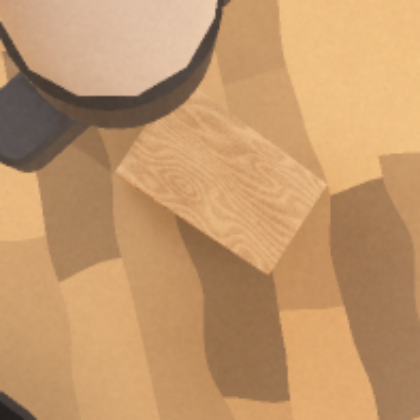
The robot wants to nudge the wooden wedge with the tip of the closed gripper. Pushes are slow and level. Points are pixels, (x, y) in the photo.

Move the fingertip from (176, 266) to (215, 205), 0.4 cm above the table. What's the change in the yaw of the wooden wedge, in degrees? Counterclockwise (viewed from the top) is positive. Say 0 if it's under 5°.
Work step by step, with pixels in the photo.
In the photo, it goes mostly up.
The center of mass is at (203, 165).
The push's line passes right of the center of mass.
Pushing up, right of the center of mass, turns it counterclockwise.
Answer: 25
